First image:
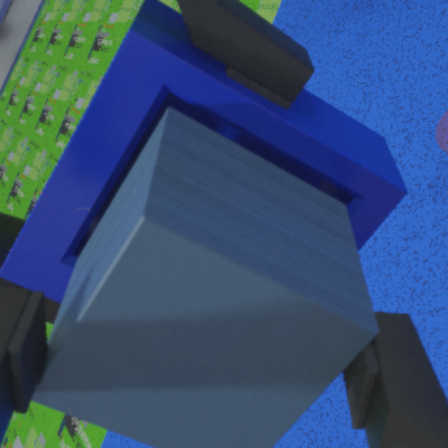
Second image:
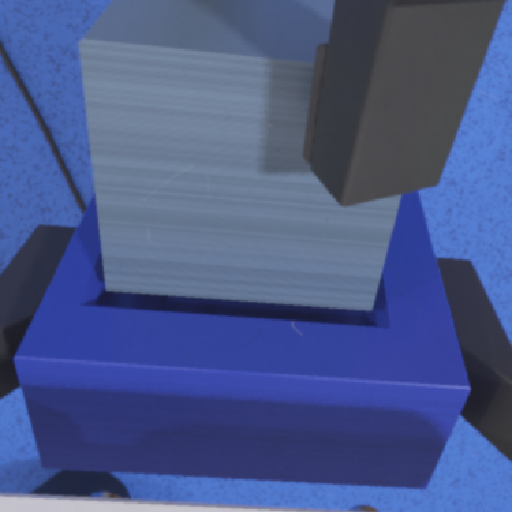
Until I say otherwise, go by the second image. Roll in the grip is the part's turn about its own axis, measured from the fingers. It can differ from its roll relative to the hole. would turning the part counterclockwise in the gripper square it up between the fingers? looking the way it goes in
yes
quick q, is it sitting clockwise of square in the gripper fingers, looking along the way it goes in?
yes
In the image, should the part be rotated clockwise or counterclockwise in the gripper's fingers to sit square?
counterclockwise
